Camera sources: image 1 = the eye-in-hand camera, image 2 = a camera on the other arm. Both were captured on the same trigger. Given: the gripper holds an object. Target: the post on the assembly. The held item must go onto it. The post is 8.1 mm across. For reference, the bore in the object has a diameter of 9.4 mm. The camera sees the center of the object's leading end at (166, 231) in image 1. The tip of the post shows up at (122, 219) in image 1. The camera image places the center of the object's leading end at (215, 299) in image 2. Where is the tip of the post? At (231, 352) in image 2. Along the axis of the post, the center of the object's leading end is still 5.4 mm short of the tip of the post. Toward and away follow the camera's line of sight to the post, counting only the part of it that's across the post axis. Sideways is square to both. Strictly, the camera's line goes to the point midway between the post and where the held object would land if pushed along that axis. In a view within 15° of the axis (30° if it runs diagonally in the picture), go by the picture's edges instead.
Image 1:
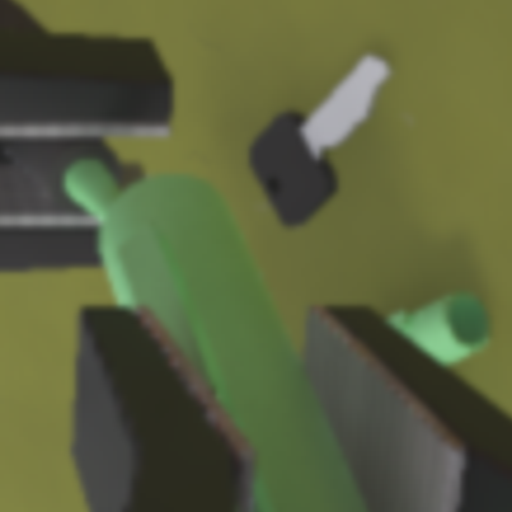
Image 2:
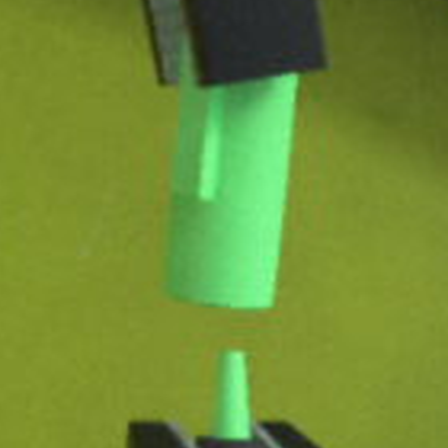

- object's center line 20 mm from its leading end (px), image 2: (236, 106)
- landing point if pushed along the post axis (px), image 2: (215, 351)
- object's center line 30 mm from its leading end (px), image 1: (248, 440)
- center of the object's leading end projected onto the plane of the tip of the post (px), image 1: (141, 205)
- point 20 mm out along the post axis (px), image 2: (230, 157)
